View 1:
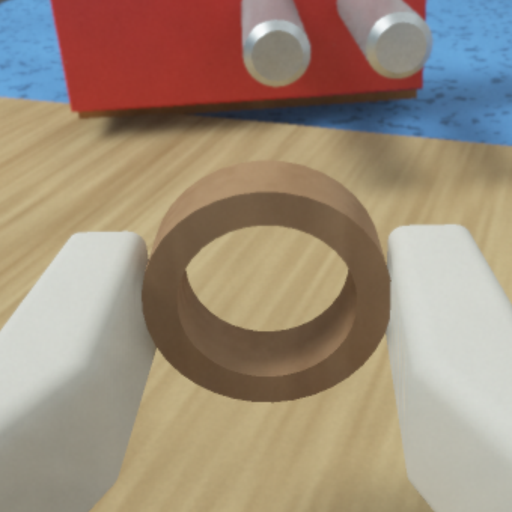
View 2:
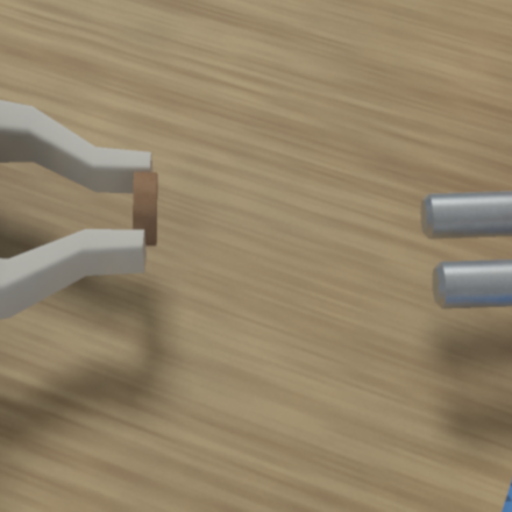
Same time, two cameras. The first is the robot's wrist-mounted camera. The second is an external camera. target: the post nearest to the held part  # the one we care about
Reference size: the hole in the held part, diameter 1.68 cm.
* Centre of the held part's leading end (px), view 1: (267, 264)
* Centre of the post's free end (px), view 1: (277, 56)
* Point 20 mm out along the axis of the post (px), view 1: (283, 85)
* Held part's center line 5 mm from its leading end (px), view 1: (267, 291)
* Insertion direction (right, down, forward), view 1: [-0.05, -0.44, 0.89]
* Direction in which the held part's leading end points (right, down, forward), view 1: [-0.01, -0.43, 0.90]
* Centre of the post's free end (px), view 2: (423, 216)
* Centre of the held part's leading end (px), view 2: (157, 209)
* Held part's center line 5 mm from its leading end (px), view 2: (141, 209)
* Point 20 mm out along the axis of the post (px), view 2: (359, 218)
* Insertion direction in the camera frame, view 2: [1.00, -0.03, -0.02]
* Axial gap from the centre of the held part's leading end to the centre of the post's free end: 83 mm
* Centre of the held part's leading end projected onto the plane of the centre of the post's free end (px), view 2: (421, 200)
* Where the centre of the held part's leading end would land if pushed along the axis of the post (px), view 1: (250, 52)
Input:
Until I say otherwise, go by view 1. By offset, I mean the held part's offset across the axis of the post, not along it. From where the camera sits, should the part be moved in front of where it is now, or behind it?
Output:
behind
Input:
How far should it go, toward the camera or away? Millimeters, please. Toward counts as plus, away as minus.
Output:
-2 mm
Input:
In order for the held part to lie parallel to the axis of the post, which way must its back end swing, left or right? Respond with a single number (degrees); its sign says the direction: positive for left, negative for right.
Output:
-2
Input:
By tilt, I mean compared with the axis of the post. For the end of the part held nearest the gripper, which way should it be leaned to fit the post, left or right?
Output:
right
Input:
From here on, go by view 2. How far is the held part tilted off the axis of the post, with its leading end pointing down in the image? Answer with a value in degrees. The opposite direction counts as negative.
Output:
3
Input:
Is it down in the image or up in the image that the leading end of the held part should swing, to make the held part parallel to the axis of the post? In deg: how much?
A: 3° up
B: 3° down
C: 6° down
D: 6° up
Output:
A
